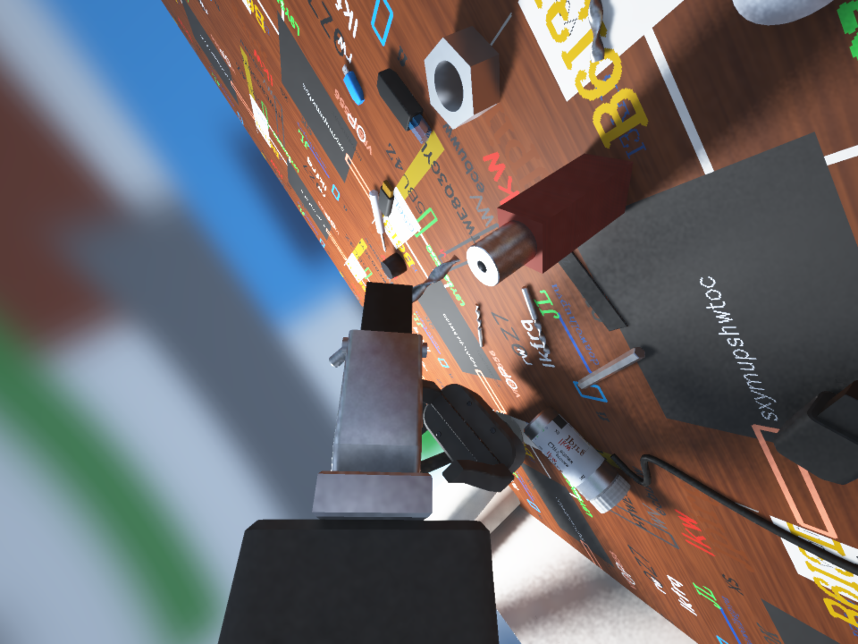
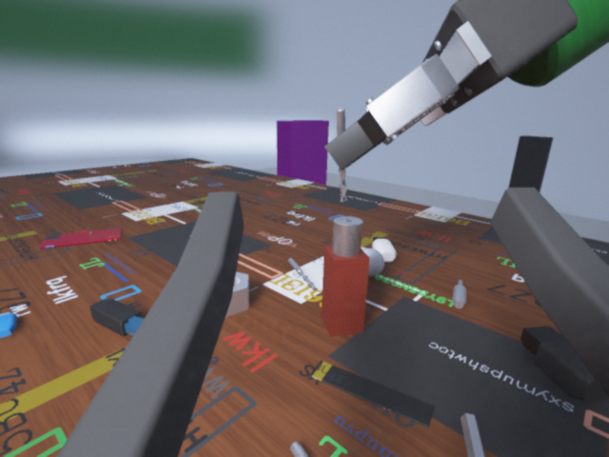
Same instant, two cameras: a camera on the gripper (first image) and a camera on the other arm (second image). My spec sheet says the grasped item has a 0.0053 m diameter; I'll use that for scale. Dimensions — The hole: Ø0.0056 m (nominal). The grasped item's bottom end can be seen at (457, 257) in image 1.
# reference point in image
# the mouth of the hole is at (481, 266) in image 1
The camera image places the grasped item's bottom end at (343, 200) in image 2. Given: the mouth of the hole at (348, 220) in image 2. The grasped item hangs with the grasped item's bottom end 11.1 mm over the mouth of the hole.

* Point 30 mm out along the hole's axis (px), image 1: (427, 304)
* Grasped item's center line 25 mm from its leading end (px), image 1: (409, 298)
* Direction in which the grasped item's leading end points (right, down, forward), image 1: [0.77, -0.64, -0.05]
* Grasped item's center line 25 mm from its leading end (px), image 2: (342, 169)
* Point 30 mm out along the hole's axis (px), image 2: (351, 176)
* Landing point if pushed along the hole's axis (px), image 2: (342, 215)
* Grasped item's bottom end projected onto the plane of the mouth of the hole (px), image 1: (477, 244)
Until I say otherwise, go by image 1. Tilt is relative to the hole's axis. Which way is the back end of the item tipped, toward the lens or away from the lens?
Away from the lens
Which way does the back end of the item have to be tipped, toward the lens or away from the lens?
Toward the lens
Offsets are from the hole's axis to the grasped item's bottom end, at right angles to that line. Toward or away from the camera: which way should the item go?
Away from the camera
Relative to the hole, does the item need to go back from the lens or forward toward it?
Back from the lens, 6.9 mm.
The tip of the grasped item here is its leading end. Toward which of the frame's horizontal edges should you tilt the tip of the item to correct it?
Toward the bottom edge
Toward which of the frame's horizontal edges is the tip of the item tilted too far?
Toward the top edge
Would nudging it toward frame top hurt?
Yes
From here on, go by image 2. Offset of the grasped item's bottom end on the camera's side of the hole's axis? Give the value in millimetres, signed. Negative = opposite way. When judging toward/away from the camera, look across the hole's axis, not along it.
-10.3
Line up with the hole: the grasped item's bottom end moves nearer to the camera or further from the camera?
Nearer
